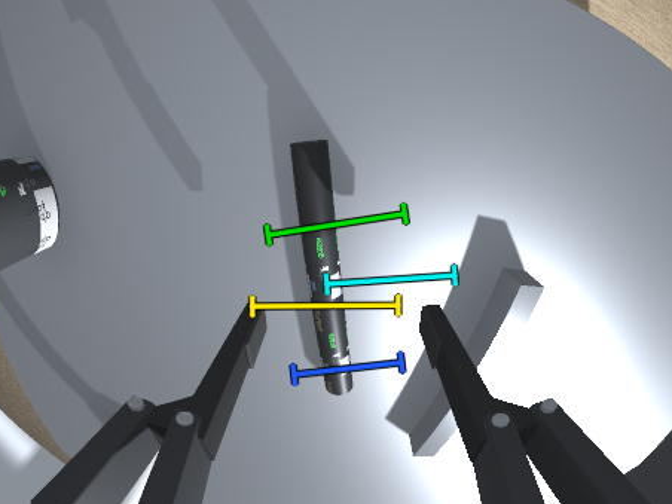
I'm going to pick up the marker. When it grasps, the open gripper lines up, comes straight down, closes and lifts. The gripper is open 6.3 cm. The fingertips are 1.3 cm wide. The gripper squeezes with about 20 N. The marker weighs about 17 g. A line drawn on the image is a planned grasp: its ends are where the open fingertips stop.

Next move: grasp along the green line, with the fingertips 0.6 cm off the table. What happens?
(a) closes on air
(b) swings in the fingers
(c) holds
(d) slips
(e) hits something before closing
c
